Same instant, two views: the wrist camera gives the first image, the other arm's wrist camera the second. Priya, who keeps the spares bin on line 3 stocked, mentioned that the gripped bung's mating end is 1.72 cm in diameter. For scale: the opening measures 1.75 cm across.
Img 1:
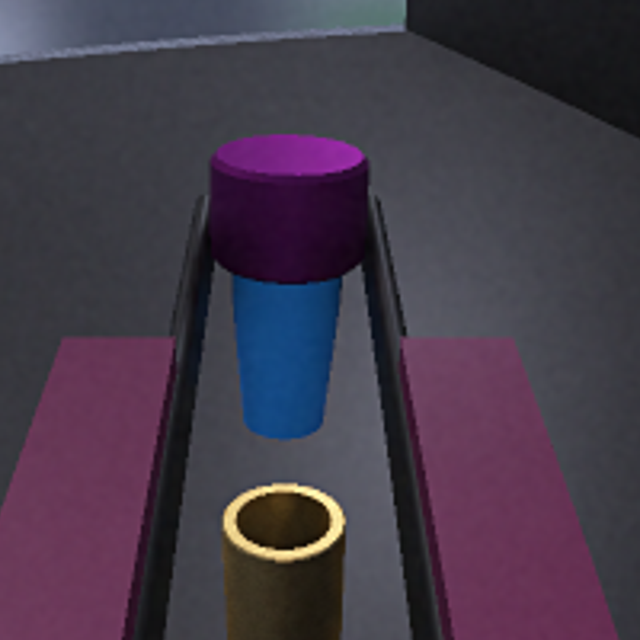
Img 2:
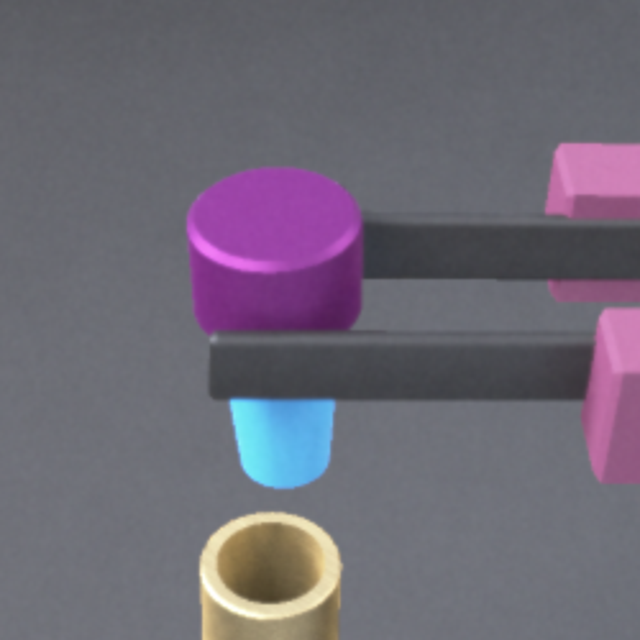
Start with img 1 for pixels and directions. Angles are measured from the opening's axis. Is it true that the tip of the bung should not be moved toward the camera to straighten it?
Yes

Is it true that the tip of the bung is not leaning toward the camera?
No

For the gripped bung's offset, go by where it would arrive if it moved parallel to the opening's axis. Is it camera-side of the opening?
Yes.
